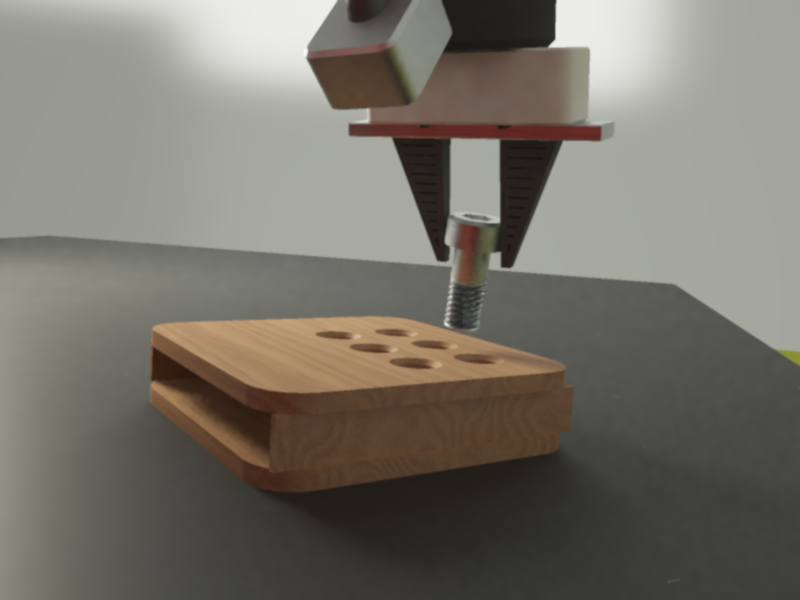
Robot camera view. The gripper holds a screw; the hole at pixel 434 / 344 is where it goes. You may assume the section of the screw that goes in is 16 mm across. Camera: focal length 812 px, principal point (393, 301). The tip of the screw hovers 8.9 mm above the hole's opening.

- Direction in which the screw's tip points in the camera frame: [-0.12, 0.95, 0.28]
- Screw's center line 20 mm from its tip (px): (467, 283)
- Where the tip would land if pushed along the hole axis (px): (459, 346)
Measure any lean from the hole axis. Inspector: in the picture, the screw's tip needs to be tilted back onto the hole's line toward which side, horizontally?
Right
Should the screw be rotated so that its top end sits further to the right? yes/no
no
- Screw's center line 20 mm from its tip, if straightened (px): (464, 281)
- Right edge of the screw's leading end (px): (477, 328)
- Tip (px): (461, 326)
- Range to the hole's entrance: 36.0 cm
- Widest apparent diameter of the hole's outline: 38 px
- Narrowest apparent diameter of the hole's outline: 7 px
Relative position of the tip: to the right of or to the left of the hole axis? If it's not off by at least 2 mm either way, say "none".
Right
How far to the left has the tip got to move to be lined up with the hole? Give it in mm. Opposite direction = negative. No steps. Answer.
11.3
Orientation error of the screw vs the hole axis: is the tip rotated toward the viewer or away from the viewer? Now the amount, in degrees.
9° away
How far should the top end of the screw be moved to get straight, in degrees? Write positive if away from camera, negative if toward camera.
+9°
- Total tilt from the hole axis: 10°
